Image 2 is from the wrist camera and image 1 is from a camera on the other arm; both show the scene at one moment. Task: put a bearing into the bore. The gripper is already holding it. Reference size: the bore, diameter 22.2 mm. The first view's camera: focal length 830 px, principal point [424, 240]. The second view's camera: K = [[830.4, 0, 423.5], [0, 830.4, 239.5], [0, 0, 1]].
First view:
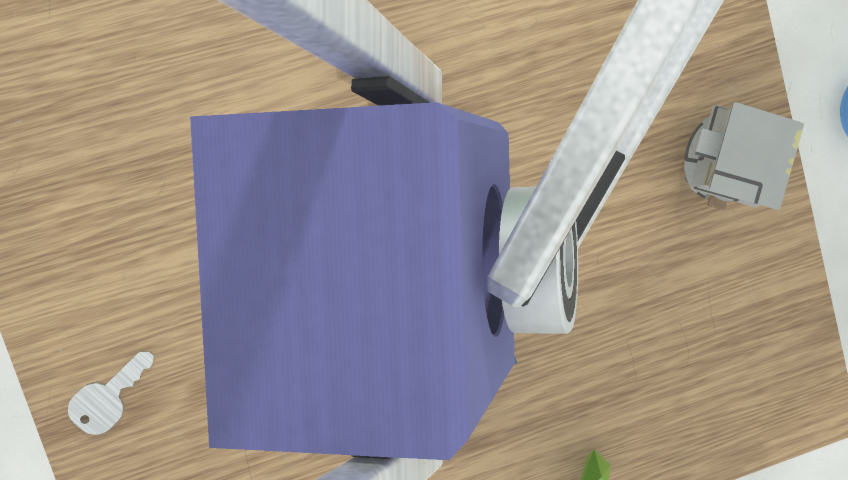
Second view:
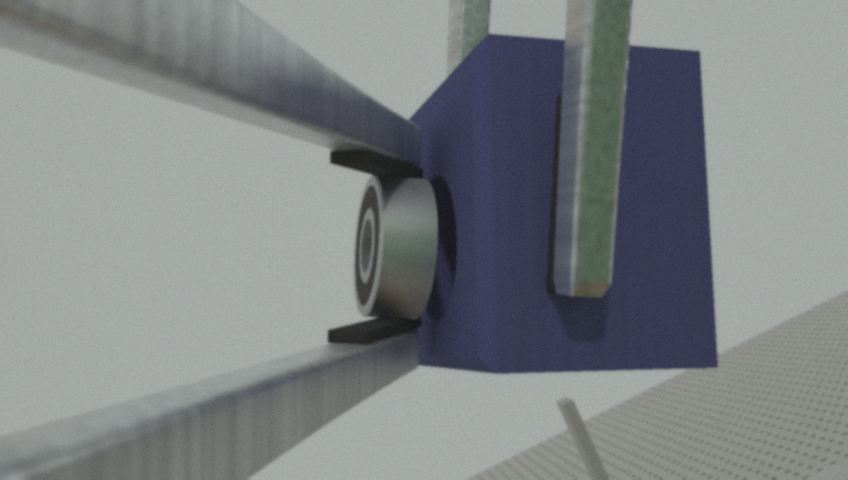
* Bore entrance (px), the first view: [496, 260]
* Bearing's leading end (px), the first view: [514, 259]
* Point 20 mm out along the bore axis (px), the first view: [633, 259]
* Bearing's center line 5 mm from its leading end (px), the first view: [547, 259]
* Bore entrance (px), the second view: [435, 248]
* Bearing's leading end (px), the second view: [418, 249]
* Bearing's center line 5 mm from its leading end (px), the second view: [386, 246]
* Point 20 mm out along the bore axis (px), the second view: [306, 247]
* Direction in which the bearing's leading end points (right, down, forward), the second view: [0.96, 0.07, 0.25]
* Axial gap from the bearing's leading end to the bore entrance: 3 mm
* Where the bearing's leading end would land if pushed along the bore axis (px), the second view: [435, 249]
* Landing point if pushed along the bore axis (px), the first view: [496, 260]

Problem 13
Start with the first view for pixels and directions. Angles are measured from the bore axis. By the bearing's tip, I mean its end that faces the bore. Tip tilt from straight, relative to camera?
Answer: 3.2° away from the camera.

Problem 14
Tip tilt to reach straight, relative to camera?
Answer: 3.2° toward the camera.

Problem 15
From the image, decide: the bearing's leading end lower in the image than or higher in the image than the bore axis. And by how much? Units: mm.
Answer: 0 mm

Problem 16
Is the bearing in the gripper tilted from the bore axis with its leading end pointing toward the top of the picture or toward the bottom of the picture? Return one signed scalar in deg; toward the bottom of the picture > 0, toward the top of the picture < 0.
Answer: 0.0
